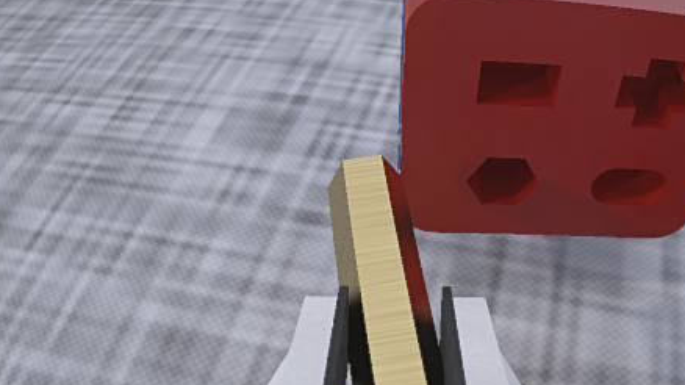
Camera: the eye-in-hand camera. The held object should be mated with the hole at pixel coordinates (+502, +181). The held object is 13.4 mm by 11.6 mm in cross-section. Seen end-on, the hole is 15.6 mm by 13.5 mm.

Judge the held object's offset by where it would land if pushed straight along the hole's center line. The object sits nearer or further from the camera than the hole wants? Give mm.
Nearer, 17.5 mm.
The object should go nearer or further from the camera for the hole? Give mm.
Further, 17.5 mm.
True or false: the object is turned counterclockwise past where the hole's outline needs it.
True
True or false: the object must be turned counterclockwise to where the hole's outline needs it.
False
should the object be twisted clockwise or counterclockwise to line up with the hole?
clockwise
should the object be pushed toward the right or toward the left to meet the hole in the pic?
toward the right
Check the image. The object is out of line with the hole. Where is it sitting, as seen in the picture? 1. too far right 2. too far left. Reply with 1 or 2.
2
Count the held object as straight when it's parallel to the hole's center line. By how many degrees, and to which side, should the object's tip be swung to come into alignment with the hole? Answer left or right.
9 degrees, right
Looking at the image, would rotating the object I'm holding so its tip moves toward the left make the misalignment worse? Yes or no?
Yes
